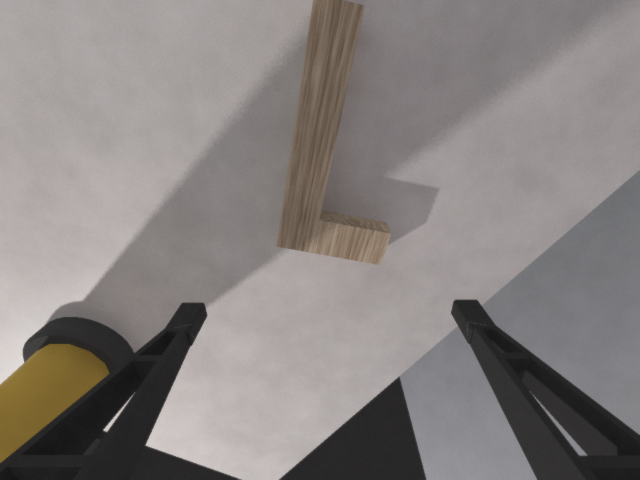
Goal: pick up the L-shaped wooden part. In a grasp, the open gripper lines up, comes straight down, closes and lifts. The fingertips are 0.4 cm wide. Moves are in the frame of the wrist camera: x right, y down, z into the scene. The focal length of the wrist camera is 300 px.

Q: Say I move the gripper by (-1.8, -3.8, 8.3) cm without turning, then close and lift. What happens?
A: The fingers miss it, and close on air.

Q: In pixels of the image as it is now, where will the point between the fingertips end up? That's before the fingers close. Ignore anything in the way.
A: (296, 221)

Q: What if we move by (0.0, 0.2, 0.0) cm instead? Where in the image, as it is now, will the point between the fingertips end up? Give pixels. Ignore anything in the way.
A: (329, 313)

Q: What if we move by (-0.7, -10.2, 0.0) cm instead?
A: (309, 38)

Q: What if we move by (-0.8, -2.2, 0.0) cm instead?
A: (306, 248)

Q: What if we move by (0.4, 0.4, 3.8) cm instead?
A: (333, 298)
